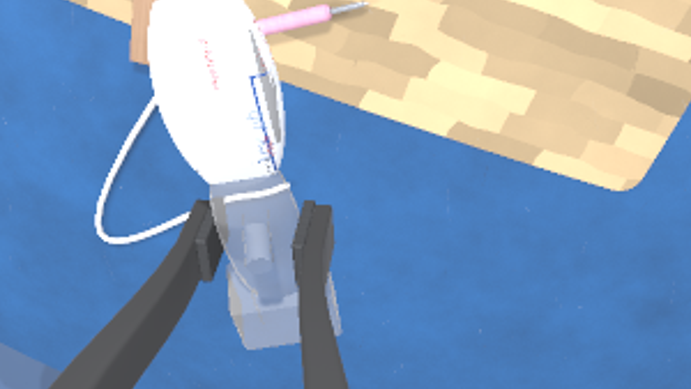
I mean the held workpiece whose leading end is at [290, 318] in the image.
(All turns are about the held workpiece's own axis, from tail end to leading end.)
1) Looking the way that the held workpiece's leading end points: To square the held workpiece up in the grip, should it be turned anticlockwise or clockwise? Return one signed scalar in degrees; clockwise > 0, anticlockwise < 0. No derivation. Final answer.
12.5

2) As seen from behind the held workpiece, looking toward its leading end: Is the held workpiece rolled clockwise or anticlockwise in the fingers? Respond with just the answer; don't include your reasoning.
Anticlockwise

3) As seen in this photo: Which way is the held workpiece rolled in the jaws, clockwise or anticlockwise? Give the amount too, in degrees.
Anticlockwise, 12.5°
